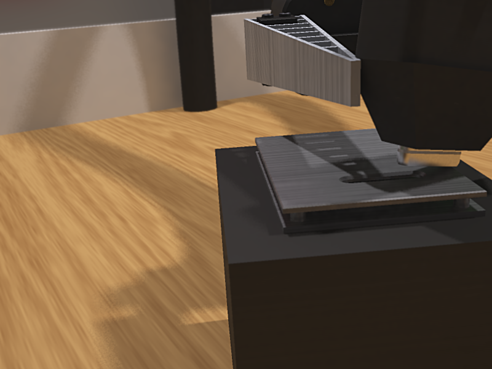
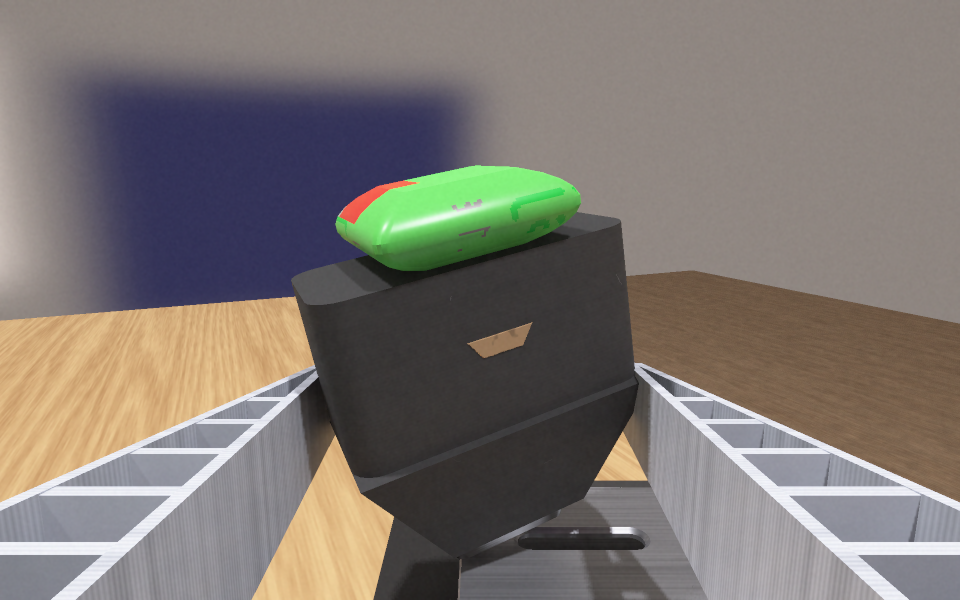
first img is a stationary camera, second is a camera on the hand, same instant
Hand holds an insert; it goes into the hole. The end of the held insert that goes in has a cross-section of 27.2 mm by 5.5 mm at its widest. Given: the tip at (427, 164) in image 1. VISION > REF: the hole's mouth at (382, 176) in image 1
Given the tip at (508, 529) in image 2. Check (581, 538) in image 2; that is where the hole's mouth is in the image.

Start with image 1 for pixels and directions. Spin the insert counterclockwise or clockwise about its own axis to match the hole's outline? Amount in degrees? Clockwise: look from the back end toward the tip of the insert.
clockwise, 24°
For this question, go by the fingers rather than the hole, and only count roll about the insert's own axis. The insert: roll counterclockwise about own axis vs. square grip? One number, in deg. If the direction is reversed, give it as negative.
24
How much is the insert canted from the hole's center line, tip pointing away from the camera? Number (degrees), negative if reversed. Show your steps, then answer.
If it were straight, the insert would be seen about 73° from end-on
It's seen about 82° from end-on
Its back end leans 82 - 73 = 9° away from the camera, so its tip points toward the camera
So: -9
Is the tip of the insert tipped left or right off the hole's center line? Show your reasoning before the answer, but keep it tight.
Tip at (427, 164)
50 mm back along its center line: (452, 14)
If it were straight, that would be at (433, 13)
The difference has a component of 20.5 px right
At about 3.27 px/mm, that's 20.5 / 3.27 = 6.3 mm
Its back end leans asin(6.3 / 50) = 7° that way, so its tip points left
So: left
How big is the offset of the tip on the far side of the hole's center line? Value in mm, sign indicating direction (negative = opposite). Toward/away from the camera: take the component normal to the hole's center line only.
6.2
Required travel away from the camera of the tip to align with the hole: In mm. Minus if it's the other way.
-6.2
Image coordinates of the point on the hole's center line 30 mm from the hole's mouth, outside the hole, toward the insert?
(383, 89)
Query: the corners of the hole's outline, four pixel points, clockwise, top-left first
(340, 177), (418, 171), (425, 176), (344, 182)
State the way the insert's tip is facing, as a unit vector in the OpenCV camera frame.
[-0.10, 0.97, 0.20]
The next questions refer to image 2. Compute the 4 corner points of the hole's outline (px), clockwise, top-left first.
(518, 529), (640, 529), (648, 547), (519, 546)
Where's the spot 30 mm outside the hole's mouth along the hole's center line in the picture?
(586, 409)
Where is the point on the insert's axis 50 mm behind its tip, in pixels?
(468, 315)
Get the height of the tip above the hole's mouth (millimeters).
2.6 mm
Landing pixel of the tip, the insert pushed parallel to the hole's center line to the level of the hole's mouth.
(508, 540)
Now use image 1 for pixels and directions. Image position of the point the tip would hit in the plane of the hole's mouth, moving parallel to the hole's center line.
(427, 172)
